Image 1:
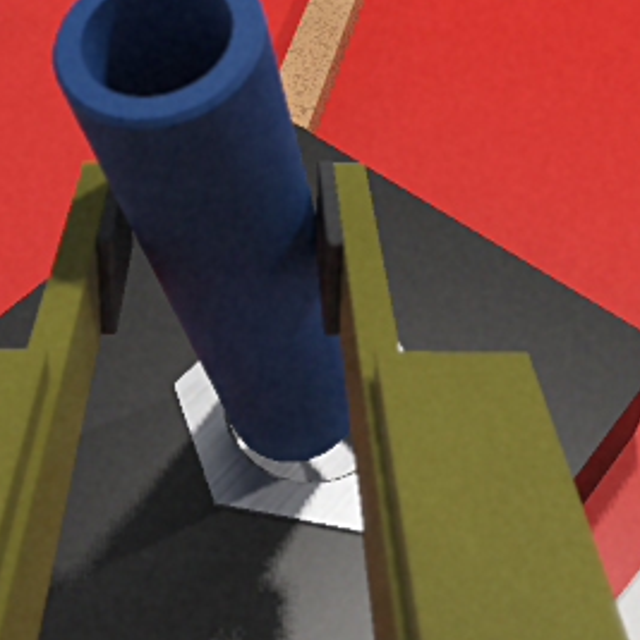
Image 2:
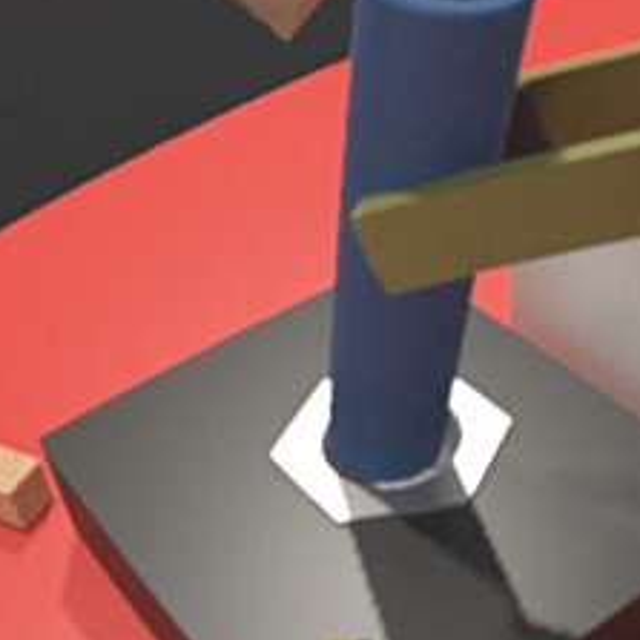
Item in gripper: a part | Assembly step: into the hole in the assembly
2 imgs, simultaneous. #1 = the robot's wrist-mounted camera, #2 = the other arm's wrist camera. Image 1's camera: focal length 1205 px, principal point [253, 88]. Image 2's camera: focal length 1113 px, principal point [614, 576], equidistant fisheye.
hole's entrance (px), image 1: [307, 407]
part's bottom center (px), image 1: [293, 396]
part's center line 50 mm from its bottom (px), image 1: [242, 261]
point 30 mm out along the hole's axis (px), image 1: [316, 300]
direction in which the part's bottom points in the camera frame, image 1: [0.17, 0.58, 0.80]
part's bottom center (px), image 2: [386, 433]
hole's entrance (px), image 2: [391, 436]
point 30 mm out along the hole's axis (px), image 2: [376, 311]
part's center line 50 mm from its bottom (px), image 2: [408, 248]
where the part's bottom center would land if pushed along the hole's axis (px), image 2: [387, 445]
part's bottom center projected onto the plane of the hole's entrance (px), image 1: [292, 407]
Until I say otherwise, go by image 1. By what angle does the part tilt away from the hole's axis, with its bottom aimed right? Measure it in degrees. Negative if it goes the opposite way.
9
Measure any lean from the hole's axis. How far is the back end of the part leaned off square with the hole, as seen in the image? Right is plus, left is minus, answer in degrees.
-9°
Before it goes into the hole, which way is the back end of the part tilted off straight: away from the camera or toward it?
The back end is tilted 13° toward the camera.
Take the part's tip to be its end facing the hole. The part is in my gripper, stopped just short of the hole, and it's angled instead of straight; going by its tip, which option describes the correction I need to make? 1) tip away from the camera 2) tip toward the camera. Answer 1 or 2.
2
